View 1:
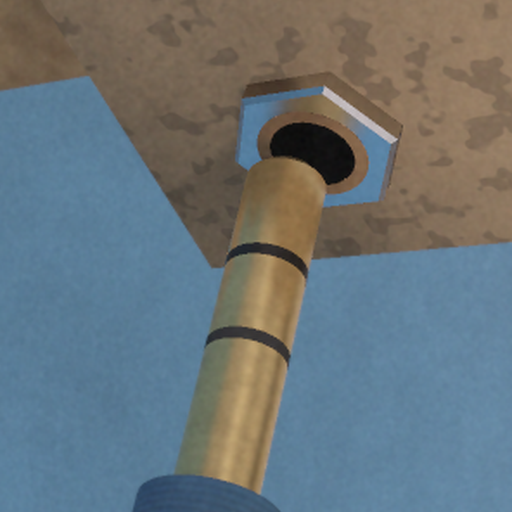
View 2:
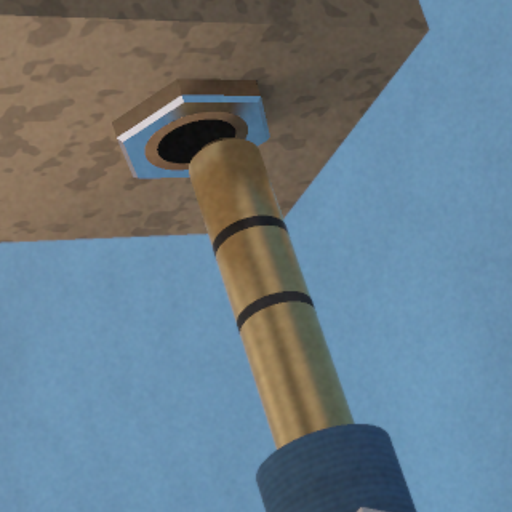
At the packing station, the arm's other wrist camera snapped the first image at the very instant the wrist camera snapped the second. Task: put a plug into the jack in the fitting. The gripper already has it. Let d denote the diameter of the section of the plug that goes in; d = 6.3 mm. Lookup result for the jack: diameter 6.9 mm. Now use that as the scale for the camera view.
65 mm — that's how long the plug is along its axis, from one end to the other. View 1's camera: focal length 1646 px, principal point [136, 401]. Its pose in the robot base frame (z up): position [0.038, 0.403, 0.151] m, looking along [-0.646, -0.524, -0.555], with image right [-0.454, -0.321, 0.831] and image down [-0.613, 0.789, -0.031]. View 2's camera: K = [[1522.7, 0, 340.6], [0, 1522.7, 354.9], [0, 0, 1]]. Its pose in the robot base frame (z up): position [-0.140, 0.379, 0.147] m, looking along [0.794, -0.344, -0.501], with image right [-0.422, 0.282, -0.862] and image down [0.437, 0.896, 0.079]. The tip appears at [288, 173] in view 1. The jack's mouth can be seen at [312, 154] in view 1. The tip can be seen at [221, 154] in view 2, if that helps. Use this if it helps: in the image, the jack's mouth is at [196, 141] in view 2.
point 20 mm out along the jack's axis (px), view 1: [239, 350]
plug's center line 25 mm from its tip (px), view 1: [224, 449]
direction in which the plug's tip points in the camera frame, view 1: [0.23, -0.86, 0.46]
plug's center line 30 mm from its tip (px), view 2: [323, 459]
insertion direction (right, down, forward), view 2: [-0.28, -0.90, 0.34]
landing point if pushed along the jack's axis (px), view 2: [217, 139]
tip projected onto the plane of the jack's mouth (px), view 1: [294, 159]
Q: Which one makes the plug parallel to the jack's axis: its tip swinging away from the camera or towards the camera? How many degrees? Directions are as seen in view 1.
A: away, 4 degrees
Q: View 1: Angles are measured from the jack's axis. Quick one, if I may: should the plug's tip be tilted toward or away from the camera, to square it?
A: Away
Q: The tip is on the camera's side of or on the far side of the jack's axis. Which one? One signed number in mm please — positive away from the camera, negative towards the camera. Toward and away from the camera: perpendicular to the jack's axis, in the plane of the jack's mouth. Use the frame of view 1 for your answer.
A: 1.4
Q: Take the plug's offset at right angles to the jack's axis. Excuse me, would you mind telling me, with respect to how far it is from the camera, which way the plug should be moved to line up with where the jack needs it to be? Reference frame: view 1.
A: Nearer the camera
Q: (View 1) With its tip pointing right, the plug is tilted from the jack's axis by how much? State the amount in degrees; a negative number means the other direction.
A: -6
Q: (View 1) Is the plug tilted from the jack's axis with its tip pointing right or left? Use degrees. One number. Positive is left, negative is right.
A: 6
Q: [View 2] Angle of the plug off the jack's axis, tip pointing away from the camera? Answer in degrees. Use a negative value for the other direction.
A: 7
